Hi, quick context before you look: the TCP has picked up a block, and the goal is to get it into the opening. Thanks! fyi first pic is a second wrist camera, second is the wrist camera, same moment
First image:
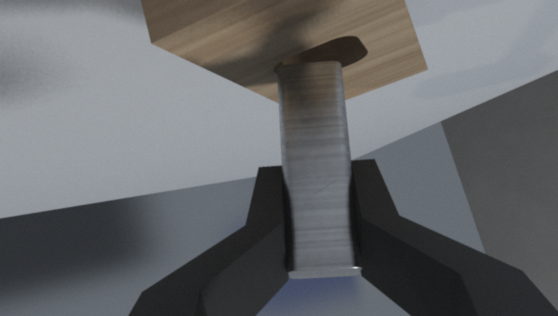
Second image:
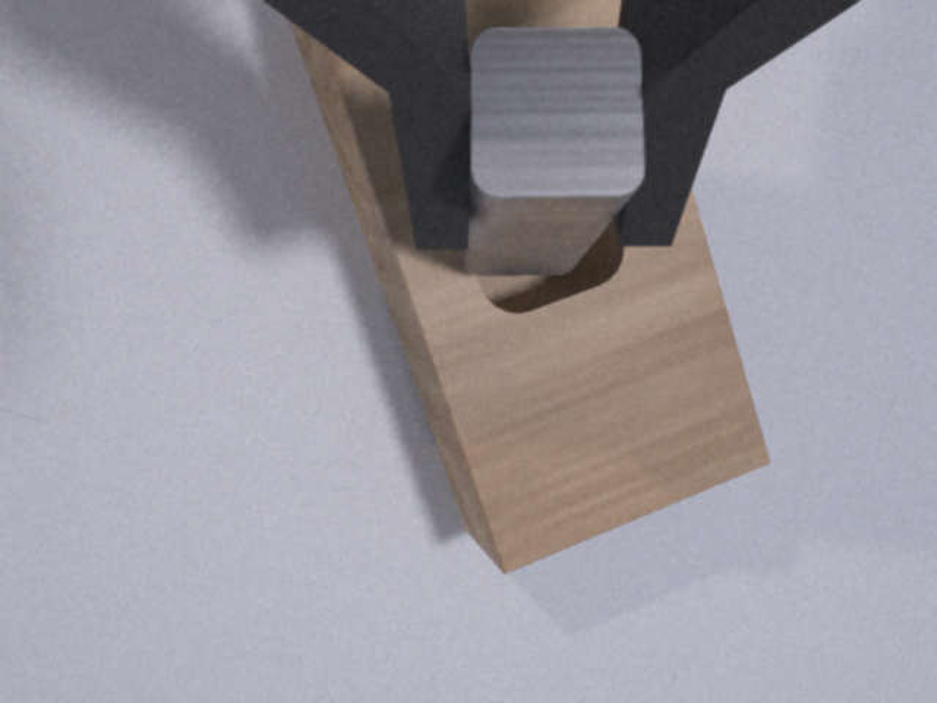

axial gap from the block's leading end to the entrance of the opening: 3.9 mm
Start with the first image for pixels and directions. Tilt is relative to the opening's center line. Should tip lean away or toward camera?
toward
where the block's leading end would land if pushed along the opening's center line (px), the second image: [511, 219]
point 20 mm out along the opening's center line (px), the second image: [586, 221]
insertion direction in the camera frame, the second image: [-0.23, -0.10, 0.97]
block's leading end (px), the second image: [518, 218]
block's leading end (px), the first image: [309, 78]
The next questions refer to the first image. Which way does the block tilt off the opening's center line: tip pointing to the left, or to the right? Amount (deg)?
right, 10.5°
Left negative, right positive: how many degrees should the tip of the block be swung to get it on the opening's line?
-10.5°
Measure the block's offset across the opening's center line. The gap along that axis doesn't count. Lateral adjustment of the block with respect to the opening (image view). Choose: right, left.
Right
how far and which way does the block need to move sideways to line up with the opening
4.5 mm right
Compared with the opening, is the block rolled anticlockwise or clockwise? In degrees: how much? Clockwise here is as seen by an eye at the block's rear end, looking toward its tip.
clockwise, 19.1°
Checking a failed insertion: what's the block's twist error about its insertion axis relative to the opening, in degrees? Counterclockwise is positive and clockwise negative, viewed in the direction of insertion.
-19.1°
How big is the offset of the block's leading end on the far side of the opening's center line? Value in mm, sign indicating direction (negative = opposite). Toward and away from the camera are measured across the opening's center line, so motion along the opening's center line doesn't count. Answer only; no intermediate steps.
-1.2
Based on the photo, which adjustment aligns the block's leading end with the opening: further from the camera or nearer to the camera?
further
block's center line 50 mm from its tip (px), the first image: [323, 266]
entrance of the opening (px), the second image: [541, 224]
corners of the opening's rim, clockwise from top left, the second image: [443, 173], [588, 124], [634, 273], [493, 325]
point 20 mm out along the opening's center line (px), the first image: [342, 130]
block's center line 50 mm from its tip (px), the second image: [555, 116]
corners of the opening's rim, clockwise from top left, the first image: [266, 67], [353, 30], [371, 56], [296, 85]
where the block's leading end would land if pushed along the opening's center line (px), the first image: [305, 65]
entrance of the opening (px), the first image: [321, 61]
